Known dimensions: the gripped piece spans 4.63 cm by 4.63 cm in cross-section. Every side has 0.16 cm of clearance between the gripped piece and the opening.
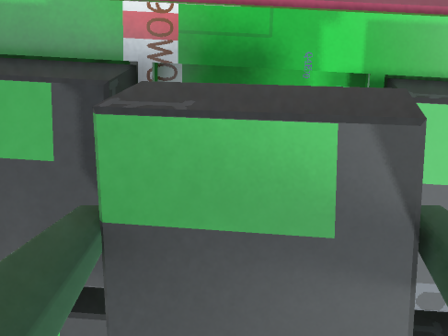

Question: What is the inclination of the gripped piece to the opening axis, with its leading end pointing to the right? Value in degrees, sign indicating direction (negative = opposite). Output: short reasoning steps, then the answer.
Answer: Leading end at (269, 207)
20 mm back along its center line: (252, 265)
If it were straight, that would be at (265, 267)
The difference has a component of 12.8 px to the left
At about 6.86 px/mm, that's 12.8 / 6.86 = 1.9 mm
Its tail end leans asin(1.9 / 20) = 5° that way, so its leading end points to the right
Answer: 5

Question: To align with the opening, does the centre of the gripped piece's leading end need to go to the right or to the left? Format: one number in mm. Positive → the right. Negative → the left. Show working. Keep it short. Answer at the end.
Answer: Leading end at (269, 207), opening at (255, 171)
Gap along the axis ≈ 26.0 mm
Pushed straight in, it lands at (272, 158)
Its miss has a component of 15.5 px to the right
Scale that way ≈ 4.25 px/mm
Offset = 15.5 / 4.25 = 3.6 mm
Answer: -3.6

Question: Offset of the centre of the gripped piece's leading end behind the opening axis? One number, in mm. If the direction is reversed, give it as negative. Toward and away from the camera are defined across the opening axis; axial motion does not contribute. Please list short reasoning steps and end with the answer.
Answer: Leading end at (269, 207), opening at (255, 171)
Gap along the axis ≈ 26.0 mm
Pushed straight in, it lands at (272, 158)
Its miss has a component of 14.7 px toward the viewer
Scale that way ≈ 4.03 px/mm
Offset = 14.7 / 4.03 = 3.6 mm
Answer: -3.6

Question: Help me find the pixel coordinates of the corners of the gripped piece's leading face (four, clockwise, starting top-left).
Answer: (148, 84), (400, 92), (387, 326), (157, 305)

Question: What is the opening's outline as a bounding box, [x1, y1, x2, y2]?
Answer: [151, 62, 370, 273]

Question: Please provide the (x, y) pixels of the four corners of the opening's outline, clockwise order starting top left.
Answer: (152, 62), (370, 73), (352, 273), (151, 259)

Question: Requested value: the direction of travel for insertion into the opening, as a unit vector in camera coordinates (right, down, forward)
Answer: [0.05, -0.19, 0.98]

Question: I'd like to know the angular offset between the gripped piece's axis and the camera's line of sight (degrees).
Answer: 26

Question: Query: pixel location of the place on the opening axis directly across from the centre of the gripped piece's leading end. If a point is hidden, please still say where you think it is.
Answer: (247, 223)

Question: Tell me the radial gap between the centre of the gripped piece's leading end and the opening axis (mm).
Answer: 5.2
